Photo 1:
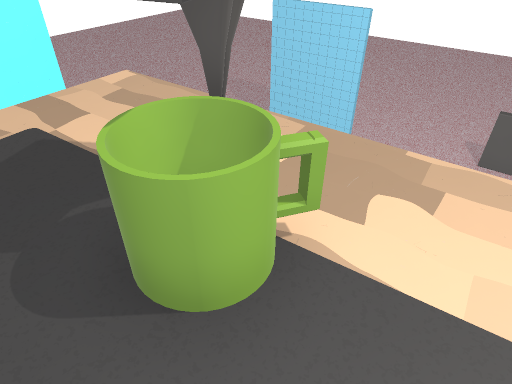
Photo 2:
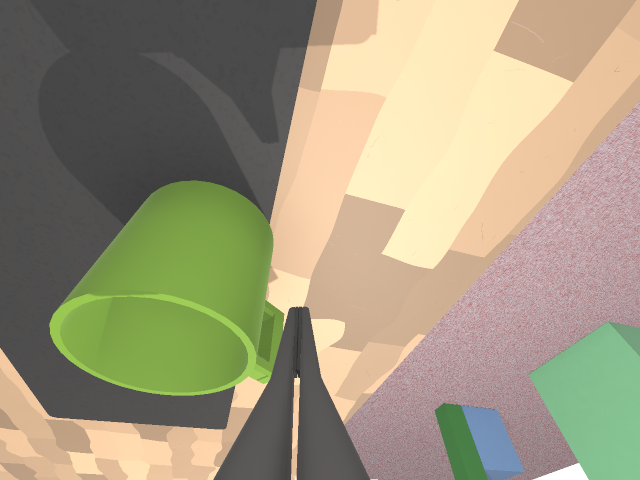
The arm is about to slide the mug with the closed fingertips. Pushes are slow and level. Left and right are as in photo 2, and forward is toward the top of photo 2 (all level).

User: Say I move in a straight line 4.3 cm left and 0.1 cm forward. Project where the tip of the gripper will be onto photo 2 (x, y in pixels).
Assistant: [198, 311]

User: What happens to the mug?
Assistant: It slides, and turns counterclockwise by about 15° (seen from above).

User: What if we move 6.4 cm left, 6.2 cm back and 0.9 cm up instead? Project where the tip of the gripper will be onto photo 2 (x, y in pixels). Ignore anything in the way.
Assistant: [183, 398]

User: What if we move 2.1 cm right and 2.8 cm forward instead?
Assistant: [352, 263]
